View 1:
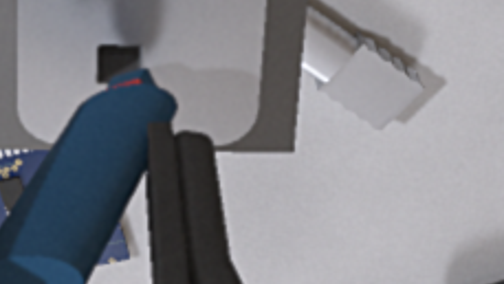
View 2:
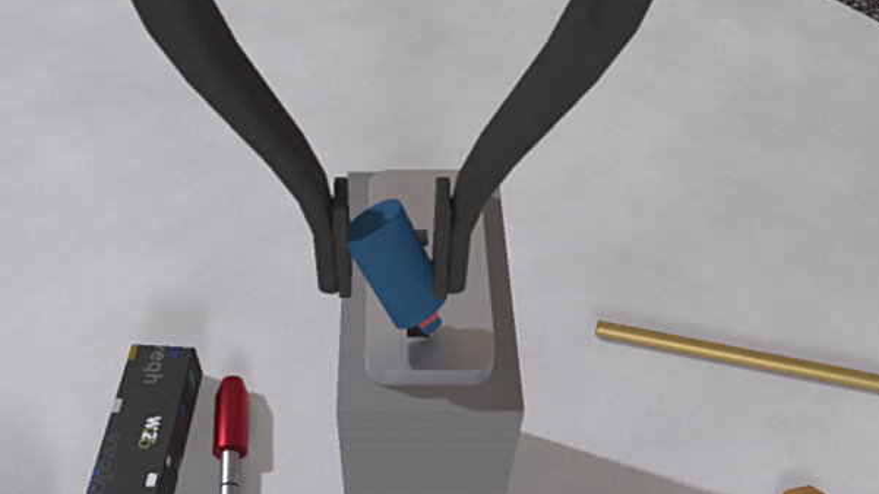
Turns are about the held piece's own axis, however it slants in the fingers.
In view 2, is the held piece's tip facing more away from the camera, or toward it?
Away

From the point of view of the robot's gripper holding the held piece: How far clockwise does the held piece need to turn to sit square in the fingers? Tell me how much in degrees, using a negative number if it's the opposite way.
30

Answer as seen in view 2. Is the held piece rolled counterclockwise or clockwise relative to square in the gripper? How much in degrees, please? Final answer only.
Counterclockwise, 30 degrees

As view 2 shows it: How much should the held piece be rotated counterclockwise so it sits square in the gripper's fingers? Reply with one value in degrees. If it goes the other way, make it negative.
-30
